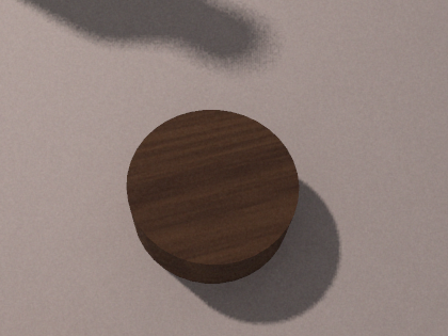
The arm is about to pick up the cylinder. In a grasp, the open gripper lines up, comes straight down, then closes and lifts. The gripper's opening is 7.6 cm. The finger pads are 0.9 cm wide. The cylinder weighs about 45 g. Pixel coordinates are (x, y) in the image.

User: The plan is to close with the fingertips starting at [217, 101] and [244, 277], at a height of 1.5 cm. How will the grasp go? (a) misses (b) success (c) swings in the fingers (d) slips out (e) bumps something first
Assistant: b
